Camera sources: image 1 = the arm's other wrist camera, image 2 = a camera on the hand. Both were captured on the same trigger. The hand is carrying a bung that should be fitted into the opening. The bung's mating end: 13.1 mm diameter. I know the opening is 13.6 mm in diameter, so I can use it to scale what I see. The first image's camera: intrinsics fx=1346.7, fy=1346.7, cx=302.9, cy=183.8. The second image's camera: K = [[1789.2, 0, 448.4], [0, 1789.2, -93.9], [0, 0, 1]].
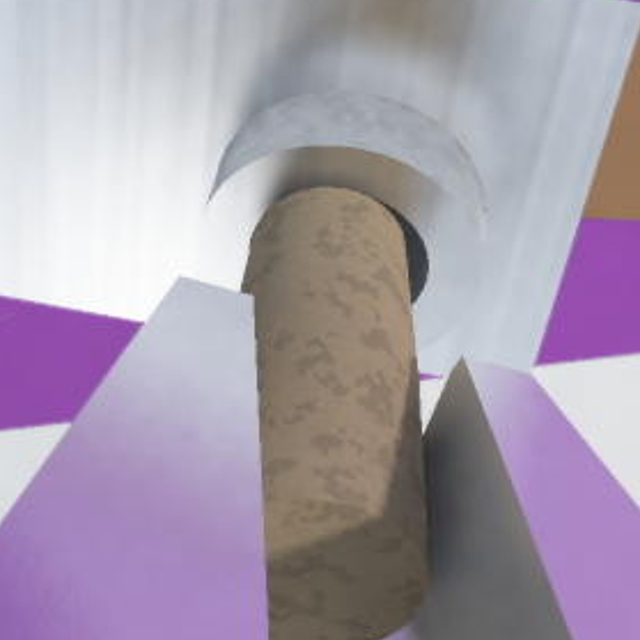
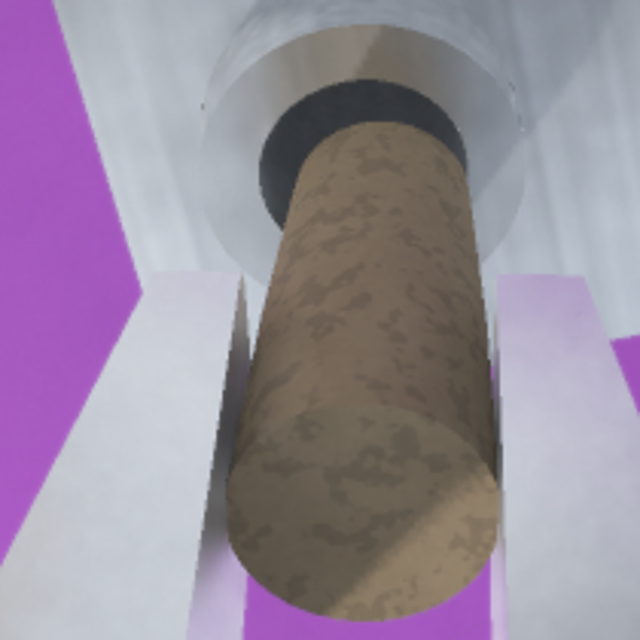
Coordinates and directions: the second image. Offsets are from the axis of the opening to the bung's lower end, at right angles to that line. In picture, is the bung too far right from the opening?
Yes

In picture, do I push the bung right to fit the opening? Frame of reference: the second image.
No

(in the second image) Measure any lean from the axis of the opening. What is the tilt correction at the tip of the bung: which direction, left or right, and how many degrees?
Left, 4.7°

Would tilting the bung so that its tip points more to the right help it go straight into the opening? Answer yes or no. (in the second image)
no

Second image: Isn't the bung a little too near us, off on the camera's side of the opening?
No

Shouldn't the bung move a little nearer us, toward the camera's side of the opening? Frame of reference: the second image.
Yes

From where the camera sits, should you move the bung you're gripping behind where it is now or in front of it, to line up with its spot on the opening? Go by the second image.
In front
